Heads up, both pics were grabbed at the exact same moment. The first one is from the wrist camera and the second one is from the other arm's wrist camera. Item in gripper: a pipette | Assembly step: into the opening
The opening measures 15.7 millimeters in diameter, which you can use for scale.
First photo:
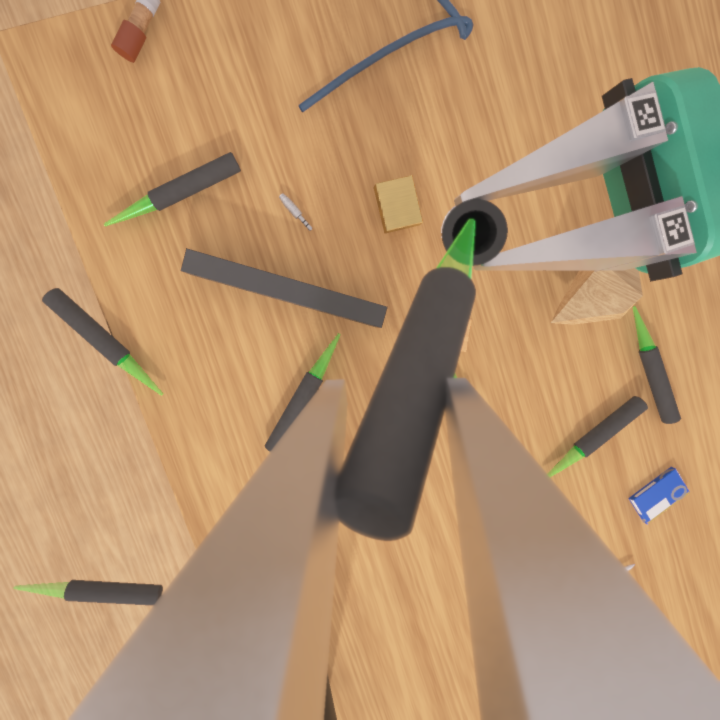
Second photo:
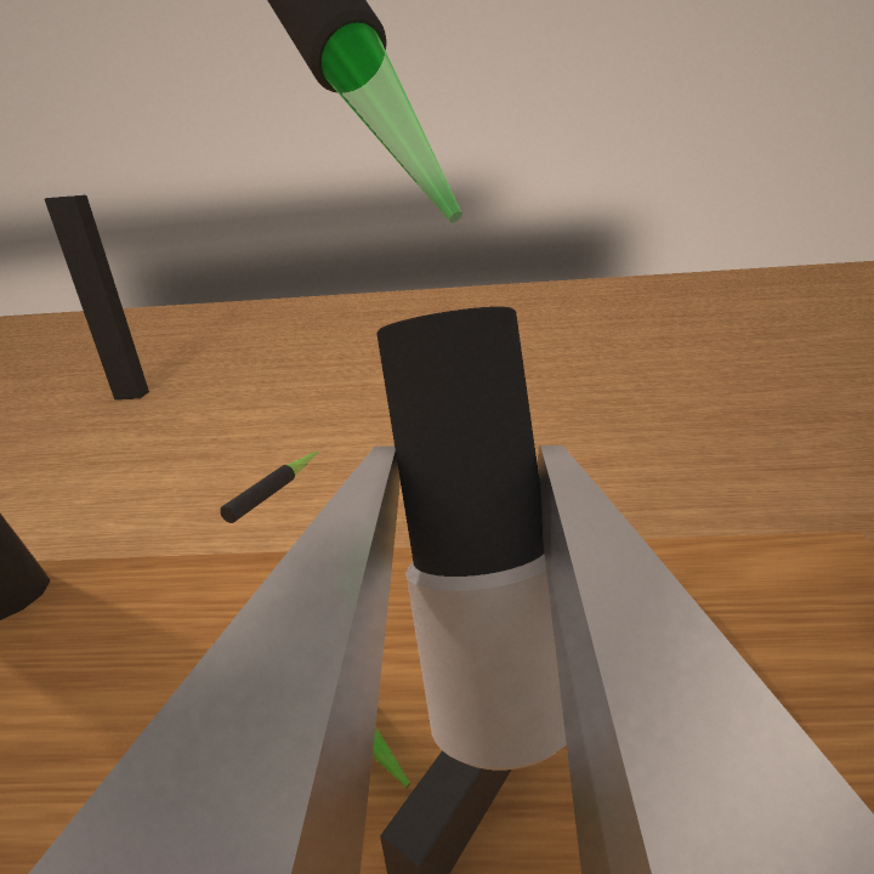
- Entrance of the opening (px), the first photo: (474, 233)
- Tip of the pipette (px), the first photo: (471, 222)
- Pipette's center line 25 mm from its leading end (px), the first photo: (457, 262)
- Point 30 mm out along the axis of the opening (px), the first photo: (477, 235)
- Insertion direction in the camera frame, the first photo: [0.20, -0.29, 0.94]
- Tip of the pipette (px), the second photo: (455, 217)
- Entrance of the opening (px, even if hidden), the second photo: (445, 321)
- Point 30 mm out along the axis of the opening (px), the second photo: (417, 134)
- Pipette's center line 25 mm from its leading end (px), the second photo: (385, 109)
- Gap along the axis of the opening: 16.2 mm
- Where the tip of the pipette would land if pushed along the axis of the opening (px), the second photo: (470, 317)
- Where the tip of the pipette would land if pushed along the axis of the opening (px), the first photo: (470, 222)
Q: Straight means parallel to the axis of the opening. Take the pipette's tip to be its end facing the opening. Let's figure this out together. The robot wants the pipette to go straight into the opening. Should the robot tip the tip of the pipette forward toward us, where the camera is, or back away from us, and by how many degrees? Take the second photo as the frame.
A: Back away from us, 18 degrees.
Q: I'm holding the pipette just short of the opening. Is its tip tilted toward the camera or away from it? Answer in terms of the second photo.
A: Toward the camera.
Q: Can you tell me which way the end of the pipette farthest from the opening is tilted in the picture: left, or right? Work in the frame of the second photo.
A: Left
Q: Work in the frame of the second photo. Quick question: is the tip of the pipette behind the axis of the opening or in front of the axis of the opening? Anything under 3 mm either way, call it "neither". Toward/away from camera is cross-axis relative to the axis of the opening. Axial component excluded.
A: neither
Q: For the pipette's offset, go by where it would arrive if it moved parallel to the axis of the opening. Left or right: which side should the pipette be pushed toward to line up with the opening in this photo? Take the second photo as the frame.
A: left
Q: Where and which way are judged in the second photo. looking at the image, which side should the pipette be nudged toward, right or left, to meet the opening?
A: left
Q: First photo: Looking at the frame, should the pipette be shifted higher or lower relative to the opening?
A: Lower
